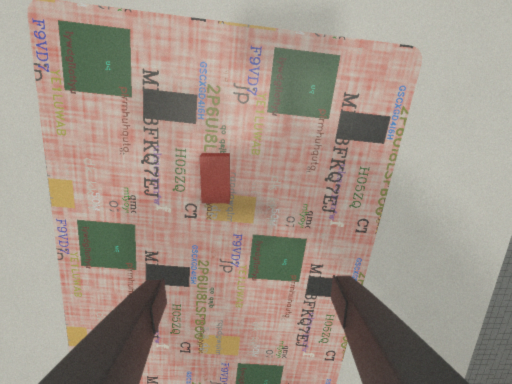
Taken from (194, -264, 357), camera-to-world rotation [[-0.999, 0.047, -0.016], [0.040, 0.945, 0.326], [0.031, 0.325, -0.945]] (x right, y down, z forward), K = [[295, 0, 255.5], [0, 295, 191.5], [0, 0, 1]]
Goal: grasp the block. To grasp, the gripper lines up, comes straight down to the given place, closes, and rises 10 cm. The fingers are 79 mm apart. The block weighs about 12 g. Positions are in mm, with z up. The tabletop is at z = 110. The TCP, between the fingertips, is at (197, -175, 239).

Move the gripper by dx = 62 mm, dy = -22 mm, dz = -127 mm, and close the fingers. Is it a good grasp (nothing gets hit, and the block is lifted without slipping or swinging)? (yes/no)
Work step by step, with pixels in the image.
Open fingertips: (128, 177) and (220, 176)
Their height above the table: 1 mm
Way in: a finger hits the block at (220, 188).
Answer: no
